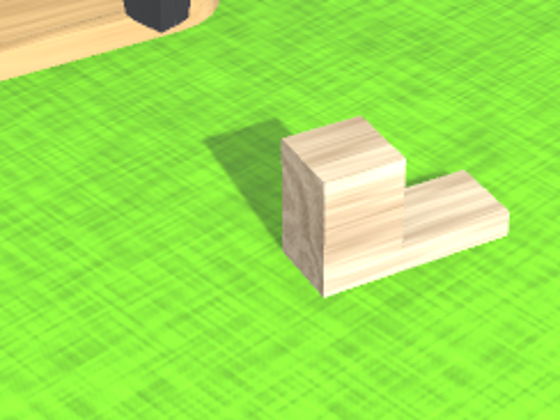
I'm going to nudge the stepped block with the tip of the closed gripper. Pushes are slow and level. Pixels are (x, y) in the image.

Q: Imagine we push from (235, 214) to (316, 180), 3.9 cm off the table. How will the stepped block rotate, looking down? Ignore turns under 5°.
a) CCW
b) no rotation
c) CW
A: b
